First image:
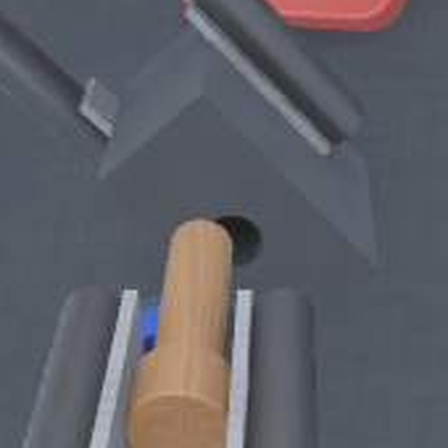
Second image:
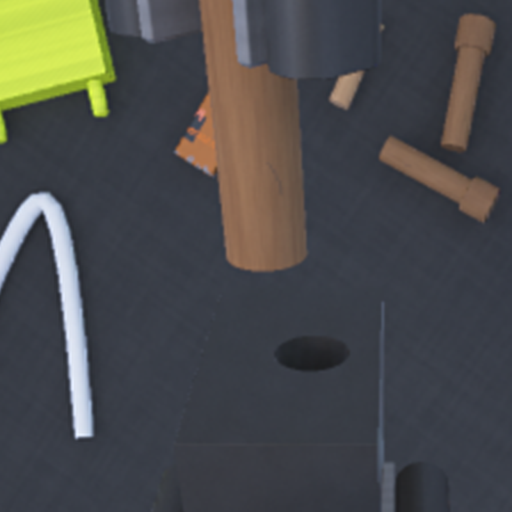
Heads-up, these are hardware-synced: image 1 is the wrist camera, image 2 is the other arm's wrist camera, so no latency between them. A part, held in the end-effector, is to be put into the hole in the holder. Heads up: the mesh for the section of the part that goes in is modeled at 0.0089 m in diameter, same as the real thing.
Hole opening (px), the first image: (232,241)
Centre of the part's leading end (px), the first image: (201,247)
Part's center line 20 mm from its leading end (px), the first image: (192,324)
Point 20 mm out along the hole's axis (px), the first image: (226,310)
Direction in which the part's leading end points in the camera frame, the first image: [-0.05, -0.57, 0.82]
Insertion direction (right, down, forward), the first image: [-0.05, -0.57, 0.82]
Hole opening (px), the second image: (312,352)
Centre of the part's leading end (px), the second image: (267,254)
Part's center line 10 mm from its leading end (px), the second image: (259,164)
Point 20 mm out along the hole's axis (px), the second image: (303,200)
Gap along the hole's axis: 17 mm
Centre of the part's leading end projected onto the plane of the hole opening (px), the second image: (277,388)
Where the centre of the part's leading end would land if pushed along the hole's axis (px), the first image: (209,190)
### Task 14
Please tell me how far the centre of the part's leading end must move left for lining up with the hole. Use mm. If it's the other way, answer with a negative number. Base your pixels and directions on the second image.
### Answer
-5
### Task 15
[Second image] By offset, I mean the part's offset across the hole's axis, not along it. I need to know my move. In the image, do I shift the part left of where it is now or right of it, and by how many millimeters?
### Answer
Right of it, 5 mm
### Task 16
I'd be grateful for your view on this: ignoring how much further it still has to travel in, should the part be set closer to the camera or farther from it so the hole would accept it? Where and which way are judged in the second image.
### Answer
farther
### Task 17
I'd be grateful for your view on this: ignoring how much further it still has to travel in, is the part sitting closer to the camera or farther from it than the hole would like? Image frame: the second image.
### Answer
closer
